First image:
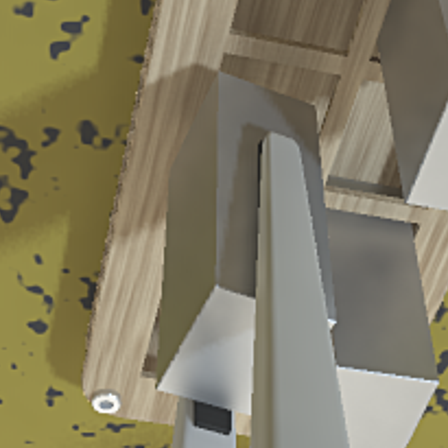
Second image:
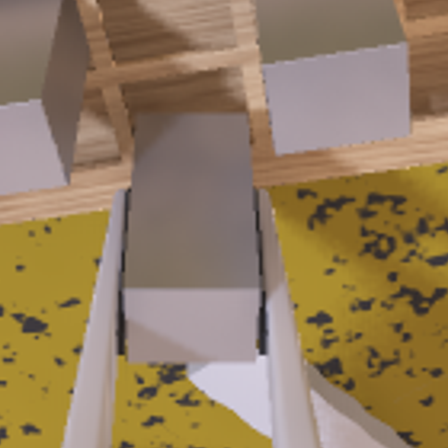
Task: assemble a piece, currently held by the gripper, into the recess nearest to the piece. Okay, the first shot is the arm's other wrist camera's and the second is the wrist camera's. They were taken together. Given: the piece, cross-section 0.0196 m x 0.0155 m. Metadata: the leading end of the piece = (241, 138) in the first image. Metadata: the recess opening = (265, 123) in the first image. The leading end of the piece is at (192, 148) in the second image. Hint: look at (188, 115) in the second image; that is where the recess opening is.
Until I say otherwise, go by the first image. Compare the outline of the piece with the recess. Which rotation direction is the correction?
Counterclockwise

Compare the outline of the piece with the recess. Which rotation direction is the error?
Clockwise

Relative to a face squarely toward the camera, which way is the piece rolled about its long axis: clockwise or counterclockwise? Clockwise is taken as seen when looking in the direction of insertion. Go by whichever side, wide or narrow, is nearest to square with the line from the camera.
clockwise

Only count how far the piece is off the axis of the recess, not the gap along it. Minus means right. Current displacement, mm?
3.8 mm
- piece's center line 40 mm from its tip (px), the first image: (243, 330)
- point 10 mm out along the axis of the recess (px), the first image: (266, 162)
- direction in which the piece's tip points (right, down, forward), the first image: [-0.01, -0.66, 0.75]
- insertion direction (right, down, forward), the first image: [-0.01, -0.66, 0.75]
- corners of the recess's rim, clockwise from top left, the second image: (118, 83), (240, 64), (255, 145), (140, 162)
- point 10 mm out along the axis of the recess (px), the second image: (188, 147)
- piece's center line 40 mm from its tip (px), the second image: (191, 306)
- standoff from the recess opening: 5.1 mm
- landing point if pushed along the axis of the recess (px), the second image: (192, 132)
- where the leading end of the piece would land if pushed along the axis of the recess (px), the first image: (240, 118)

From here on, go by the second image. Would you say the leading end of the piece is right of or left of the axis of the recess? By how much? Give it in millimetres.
right, 0.7 mm

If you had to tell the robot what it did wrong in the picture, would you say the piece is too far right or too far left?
I'd say it's too far right.
